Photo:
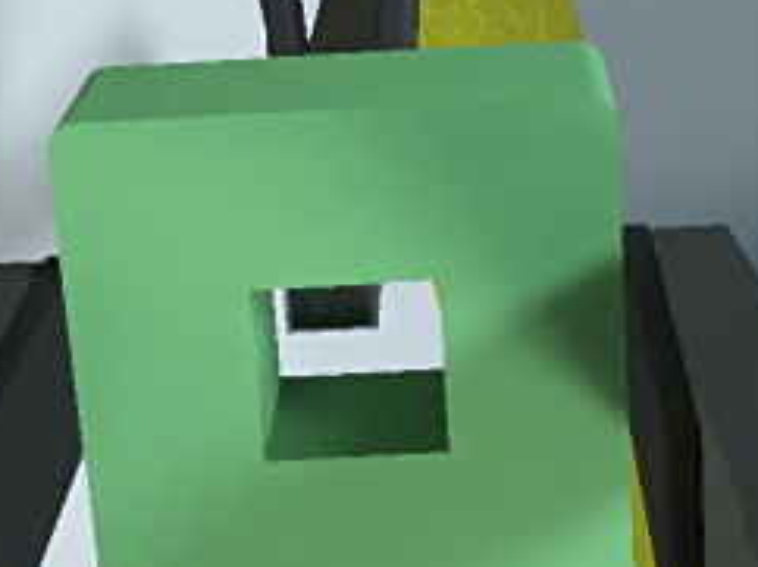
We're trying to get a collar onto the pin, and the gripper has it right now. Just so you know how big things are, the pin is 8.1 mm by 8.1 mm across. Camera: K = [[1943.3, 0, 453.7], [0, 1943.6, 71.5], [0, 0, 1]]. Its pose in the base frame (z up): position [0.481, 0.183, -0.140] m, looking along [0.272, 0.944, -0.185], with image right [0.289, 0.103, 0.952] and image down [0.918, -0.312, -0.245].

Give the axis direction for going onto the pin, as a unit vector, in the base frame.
[0.00, 0.99, -0.11]
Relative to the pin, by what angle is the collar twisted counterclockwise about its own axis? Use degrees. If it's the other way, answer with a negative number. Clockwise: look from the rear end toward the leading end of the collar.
0
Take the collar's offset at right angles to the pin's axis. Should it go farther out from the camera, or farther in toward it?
Farther out from the camera, 1 mm.
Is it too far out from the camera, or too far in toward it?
Too far in toward the camera, 1 mm.
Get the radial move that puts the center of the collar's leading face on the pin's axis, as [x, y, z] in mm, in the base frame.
[0.1, -0.3, -3.0]
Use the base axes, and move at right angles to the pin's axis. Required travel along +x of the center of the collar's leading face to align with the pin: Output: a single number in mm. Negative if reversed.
0
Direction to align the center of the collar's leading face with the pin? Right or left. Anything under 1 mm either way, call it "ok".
left
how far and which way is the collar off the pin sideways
3 mm right
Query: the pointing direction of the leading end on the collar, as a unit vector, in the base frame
[0.00, 0.99, -0.11]
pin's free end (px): [328, 292]
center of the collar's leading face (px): [359, 294]
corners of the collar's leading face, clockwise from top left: [81, 67], [601, 38], [619, 505], [135, 530]
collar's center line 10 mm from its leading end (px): [353, 342]
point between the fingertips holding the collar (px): [352, 326]
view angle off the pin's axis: 23 degrees
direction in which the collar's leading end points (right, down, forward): [0.00, -0.28, 0.96]
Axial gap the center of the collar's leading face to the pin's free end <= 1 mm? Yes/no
no
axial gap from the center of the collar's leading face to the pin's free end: 3 mm
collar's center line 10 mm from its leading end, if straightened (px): [353, 342]
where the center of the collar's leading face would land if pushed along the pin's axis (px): [360, 281]
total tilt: 0 degrees
